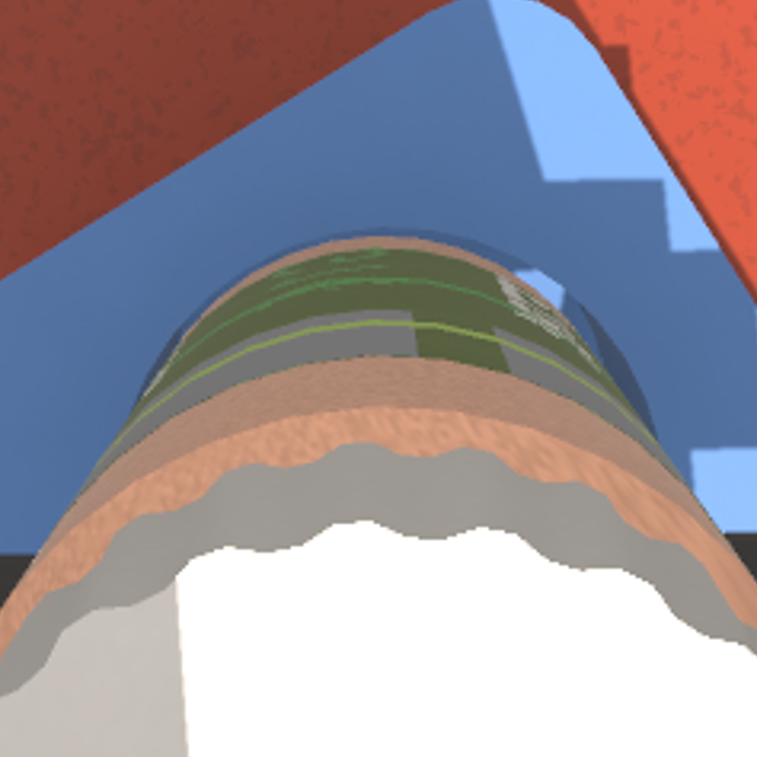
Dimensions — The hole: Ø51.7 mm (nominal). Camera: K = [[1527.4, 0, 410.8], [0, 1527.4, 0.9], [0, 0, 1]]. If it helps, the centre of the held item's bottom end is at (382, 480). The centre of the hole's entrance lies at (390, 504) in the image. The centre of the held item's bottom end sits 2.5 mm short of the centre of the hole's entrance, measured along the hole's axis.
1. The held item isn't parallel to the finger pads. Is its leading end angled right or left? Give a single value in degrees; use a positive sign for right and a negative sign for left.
0

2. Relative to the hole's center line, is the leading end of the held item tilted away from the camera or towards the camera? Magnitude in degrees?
0 deg

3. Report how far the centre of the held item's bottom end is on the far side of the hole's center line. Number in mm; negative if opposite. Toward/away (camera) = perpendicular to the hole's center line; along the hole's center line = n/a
-3

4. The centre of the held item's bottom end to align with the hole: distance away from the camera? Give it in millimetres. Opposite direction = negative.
3
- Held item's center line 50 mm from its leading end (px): (385, 719)
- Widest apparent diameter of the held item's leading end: 451 px
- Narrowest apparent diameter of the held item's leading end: 443 px
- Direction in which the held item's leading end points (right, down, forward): [-0.02, 0.03, 1.00]
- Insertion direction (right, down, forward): [-0.02, 0.03, 1.00]
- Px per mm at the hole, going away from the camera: 10.8
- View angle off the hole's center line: 16 deg
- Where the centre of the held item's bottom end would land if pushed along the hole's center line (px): (382, 472)
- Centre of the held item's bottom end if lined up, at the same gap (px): (391, 513)
